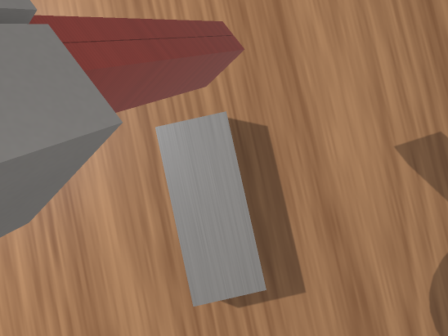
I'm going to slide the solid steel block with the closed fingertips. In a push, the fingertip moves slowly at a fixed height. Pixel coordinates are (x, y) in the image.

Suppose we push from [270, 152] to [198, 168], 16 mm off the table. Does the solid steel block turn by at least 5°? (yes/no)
yes
